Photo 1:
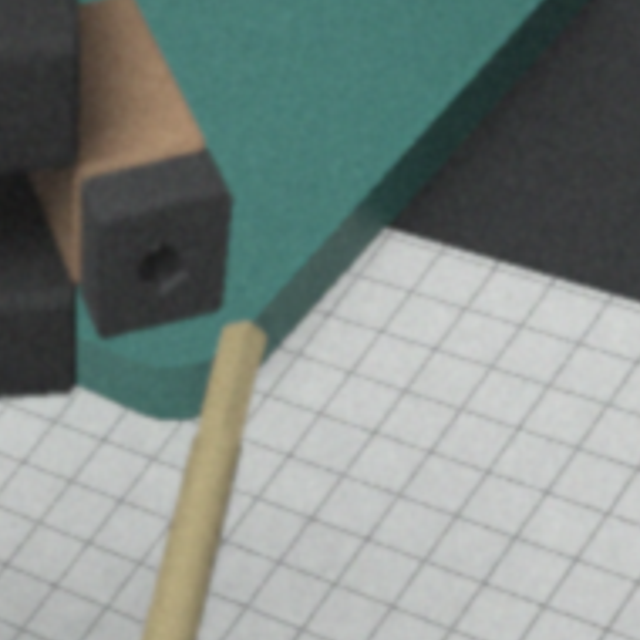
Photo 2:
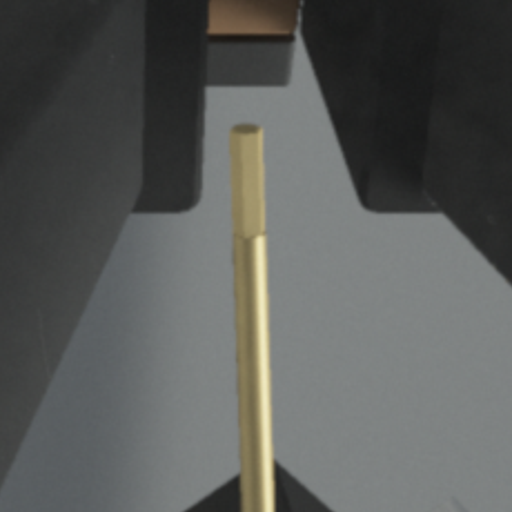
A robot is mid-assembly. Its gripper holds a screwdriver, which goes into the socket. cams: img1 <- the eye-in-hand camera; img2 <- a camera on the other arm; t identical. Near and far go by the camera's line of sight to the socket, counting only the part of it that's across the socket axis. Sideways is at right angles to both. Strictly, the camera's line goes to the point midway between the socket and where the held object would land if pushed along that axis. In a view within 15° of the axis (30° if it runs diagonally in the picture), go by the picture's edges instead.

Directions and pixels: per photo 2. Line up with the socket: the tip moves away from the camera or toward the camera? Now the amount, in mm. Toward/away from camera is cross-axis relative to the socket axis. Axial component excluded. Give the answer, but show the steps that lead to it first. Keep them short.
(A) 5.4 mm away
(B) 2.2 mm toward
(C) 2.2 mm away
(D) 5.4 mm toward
Photo 2: tip at (245, 127), socket at (227, 50)
Photo 1: tip at (242, 339), socket at (163, 268)
Let g be the gap along the axis, d the offset away from photo 2's camera, and s the offset to the right in photo 2
s ≈ 2.2 mm
In photo 2 it looks 6.8 mm out along the axis: 0.75 g - 0.66 d + 0.01 s = 6.8
In photo 1 it looks 2.6 mm across the axis (right is positive): 0.98 d + 0.22 s = 2.6
Solving: g = 10.9 mm, d = 2.2 mm
Answer: B
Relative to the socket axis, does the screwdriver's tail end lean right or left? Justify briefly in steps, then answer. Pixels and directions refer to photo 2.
Tip at (245, 127)
30 mm back along its center line: (255, 431)
If it were straight, that would be at (224, 331)
The difference has a component of 37.5 px right
At about 10.11 px/mm, that's 37.5 / 10.11 = 3.7 mm
Its tail end leans asin(3.7 / 30) = 7° that way, so its tip points left
Answer: right
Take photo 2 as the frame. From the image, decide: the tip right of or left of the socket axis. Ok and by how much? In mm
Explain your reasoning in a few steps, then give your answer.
Tip at (245, 127), socket at (227, 50)
Gap along the axis ≈ 10.9 mm
Pushed straight in, it lands at (255, 36)
Its miss has a component of 26.0 px right
Scale that way ≈ 11.82 px/mm
Offset = 26.0 / 11.82 = 2.2 mm
Answer: 2.2 mm right
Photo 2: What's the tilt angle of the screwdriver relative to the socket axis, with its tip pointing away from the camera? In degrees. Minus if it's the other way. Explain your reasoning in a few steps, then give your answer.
Tip at (245, 127)
30 mm back along its center line: (255, 431)
If it were straight, that would be at (224, 331)
The difference has a component of 115.3 px toward the camera
At about 8.71 px/mm, that's 115.3 / 8.71 = 13.2 mm
Its tail end leans asin(13.2 / 30) = 26° that way, so its tip points away from the camera
Answer: 26
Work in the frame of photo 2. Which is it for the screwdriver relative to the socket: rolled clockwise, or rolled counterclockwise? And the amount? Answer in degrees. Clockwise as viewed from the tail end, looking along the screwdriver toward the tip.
9 degrees clockwise
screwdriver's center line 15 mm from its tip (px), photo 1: (202, 504)
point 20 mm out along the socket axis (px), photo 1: (258, 475)
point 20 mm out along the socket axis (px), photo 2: (213, 209)
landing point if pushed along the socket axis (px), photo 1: (191, 230)
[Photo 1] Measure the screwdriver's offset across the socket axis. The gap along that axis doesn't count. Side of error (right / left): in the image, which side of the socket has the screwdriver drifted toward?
Right
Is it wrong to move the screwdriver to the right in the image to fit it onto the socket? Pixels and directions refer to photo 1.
Yes
